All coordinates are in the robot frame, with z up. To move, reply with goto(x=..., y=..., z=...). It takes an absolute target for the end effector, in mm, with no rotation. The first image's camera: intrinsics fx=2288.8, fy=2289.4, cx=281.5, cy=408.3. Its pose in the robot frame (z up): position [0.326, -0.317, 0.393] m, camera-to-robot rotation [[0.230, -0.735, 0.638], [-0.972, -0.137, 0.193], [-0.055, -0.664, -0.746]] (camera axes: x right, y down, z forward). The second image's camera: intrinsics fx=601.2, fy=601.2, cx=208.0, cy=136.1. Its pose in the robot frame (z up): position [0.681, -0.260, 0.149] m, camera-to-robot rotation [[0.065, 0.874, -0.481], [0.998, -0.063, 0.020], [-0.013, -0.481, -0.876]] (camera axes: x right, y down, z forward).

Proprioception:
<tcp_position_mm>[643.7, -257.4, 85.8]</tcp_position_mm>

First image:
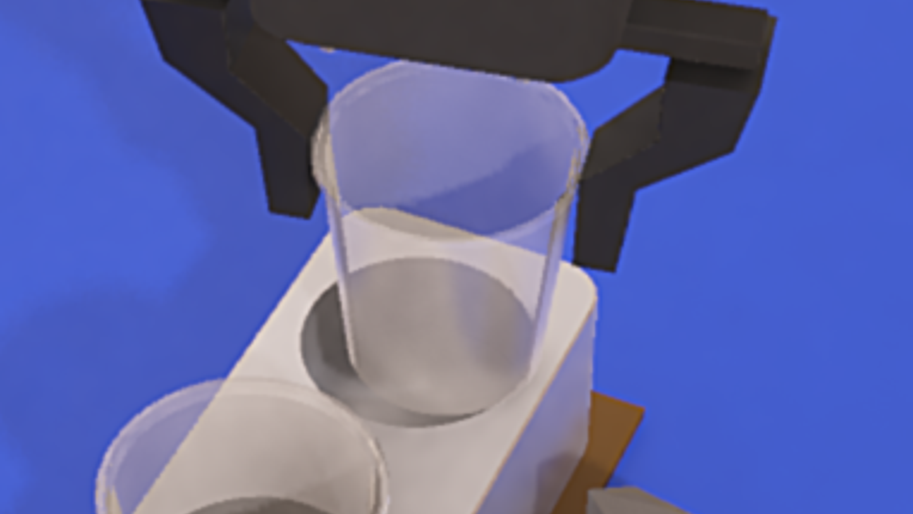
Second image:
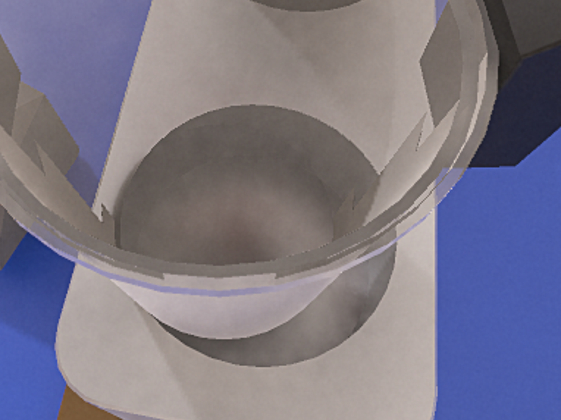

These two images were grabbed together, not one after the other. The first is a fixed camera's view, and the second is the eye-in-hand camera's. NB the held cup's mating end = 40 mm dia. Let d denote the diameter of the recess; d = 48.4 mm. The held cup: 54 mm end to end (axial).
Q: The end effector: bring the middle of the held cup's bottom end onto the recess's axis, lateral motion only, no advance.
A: goto(x=644.0, y=-251.4, z=85.8)
